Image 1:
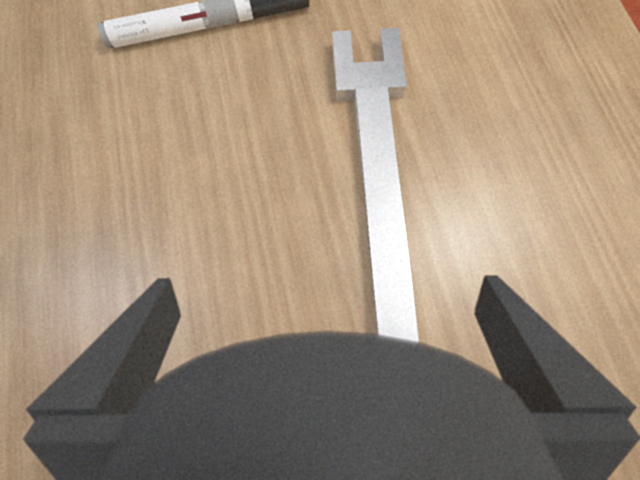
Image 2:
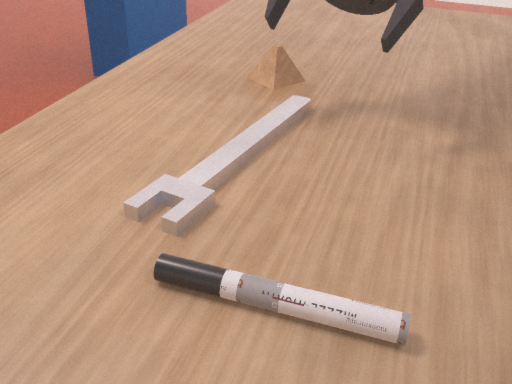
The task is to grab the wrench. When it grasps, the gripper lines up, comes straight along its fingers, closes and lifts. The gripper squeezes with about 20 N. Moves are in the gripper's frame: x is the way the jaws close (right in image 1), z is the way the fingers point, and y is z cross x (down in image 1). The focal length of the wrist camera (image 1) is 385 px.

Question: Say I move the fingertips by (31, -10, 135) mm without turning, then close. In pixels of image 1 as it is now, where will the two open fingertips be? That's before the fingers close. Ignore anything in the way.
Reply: (295, 131) and (458, 129)

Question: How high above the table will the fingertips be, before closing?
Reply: 12 mm

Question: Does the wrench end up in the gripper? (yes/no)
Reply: yes

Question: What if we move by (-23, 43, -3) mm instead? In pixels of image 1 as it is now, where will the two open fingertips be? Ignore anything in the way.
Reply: (139, 388) and (396, 386)

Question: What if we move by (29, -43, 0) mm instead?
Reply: (248, 171) and (626, 166)

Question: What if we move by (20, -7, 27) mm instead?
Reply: (248, 233) and (513, 230)

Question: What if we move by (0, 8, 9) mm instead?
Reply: (188, 296) and (465, 294)
